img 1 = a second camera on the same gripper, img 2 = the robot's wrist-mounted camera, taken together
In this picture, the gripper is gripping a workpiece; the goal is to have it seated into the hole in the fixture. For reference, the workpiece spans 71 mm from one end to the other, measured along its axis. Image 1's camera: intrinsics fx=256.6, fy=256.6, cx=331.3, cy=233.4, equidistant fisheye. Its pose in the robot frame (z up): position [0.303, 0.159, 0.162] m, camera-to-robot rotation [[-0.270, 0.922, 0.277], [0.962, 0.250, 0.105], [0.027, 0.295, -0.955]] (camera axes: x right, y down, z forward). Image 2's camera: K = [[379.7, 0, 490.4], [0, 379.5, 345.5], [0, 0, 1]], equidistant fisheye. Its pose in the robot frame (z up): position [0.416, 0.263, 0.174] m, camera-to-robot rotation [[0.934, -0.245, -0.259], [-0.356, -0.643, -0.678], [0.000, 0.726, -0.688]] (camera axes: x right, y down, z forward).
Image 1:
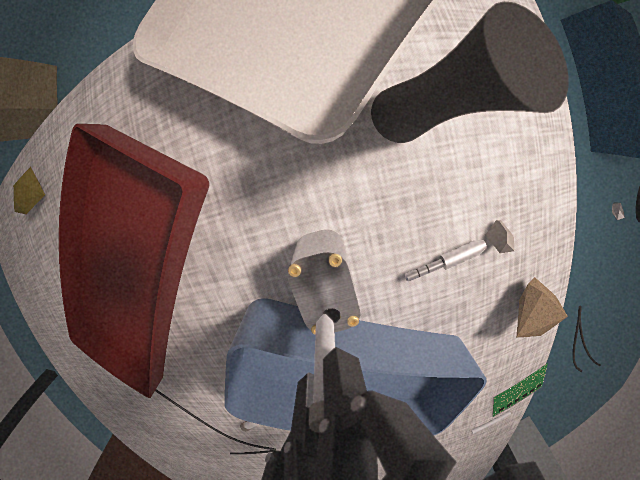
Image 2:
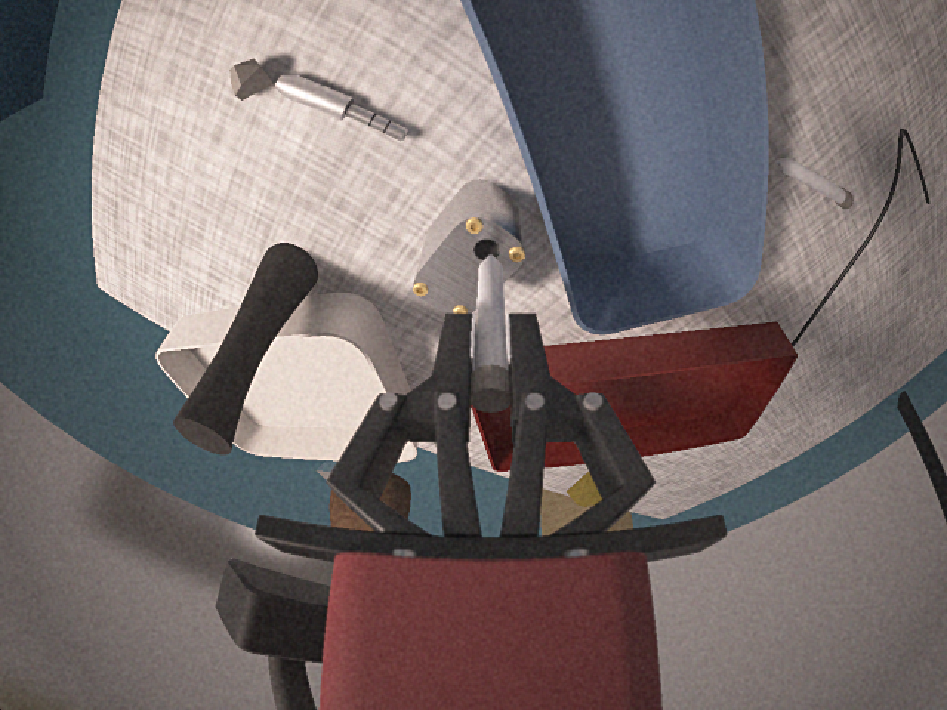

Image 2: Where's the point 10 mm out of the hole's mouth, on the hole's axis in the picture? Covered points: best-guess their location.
(486, 264)
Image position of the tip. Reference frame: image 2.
(490, 257)
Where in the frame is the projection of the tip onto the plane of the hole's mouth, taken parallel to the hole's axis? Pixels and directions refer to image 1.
(324, 315)
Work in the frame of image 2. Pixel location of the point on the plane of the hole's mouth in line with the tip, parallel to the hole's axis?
(490, 257)
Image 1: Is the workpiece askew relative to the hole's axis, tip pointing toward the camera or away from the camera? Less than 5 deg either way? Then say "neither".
neither
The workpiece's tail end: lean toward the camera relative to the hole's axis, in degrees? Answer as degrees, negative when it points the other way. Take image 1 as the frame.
0.0
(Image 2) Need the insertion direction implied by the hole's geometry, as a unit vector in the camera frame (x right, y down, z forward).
[0.00, -0.73, 0.69]
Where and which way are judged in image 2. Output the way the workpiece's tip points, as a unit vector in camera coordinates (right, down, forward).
[0.00, -0.73, 0.69]
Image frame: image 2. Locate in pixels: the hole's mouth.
(486, 250)
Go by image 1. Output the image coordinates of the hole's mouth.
(331, 316)
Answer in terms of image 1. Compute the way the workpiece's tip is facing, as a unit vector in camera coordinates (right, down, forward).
[-0.03, -0.29, 0.96]
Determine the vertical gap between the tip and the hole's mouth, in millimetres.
0 mm
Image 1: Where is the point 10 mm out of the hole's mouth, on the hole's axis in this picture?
(331, 326)
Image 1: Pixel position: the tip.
(324, 315)
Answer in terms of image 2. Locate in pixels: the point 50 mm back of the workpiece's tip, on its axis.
(490, 345)
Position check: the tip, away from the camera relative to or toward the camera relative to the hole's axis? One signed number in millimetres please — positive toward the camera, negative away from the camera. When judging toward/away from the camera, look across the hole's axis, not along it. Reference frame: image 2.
-3
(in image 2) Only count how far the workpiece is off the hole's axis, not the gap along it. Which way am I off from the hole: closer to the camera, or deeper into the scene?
Deeper into the scene.
